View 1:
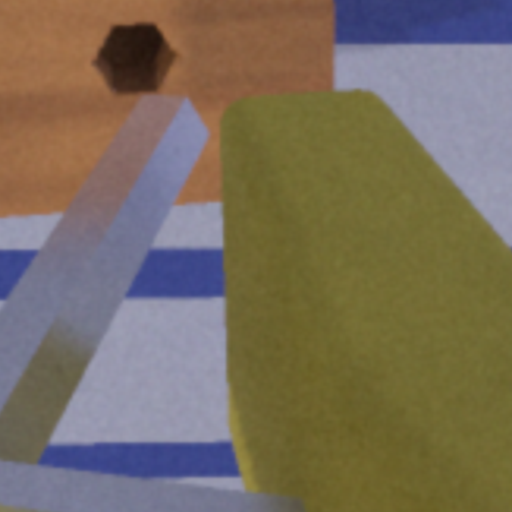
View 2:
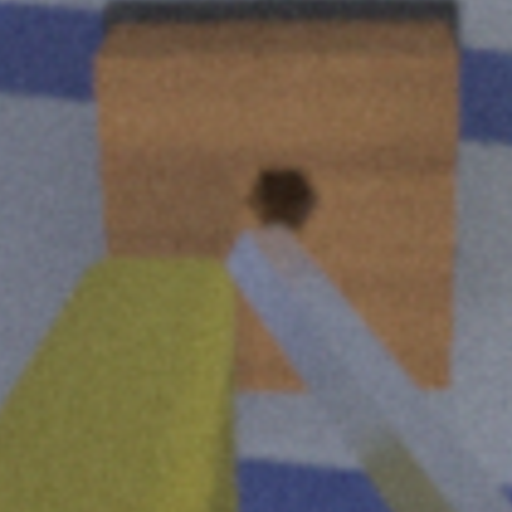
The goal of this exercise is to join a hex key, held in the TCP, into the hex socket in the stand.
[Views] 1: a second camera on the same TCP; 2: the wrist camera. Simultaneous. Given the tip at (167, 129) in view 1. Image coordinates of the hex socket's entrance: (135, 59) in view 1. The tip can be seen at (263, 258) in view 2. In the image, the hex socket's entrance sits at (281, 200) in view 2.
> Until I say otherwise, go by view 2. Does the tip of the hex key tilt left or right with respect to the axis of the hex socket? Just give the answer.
left
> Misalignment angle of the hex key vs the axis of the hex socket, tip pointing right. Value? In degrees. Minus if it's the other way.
-18
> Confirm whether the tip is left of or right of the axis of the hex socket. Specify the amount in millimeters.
left, 0.9 mm
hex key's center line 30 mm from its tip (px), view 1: (25, 368)
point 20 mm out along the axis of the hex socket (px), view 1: (164, 178)
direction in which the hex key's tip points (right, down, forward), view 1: [0.31, -0.31, 0.90]
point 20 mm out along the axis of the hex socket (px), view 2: (272, 302)
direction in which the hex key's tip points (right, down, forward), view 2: [-0.31, -0.33, 0.89]
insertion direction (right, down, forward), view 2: [0.00, -0.32, 0.95]
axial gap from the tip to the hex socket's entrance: 12.6 mm
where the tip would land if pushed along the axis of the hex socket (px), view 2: (270, 199)
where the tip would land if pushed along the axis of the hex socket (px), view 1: (148, 60)
